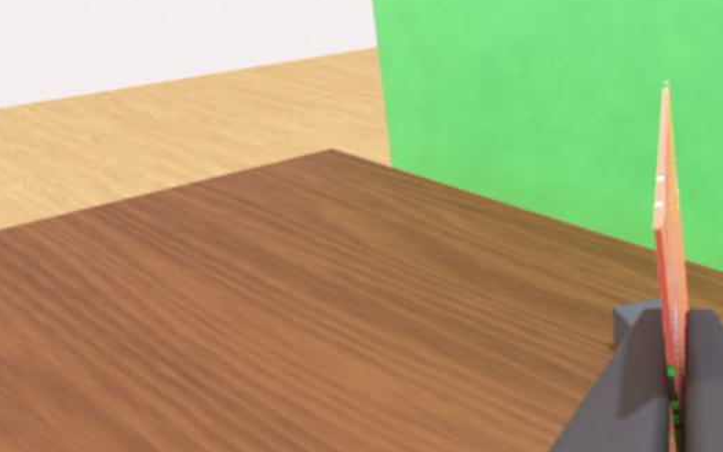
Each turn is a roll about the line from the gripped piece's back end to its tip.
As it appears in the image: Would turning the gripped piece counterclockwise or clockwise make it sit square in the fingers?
clockwise
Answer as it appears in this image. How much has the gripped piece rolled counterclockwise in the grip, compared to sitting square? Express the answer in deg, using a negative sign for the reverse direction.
5
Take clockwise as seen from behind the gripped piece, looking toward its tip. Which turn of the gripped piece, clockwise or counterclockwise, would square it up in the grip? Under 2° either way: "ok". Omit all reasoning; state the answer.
clockwise
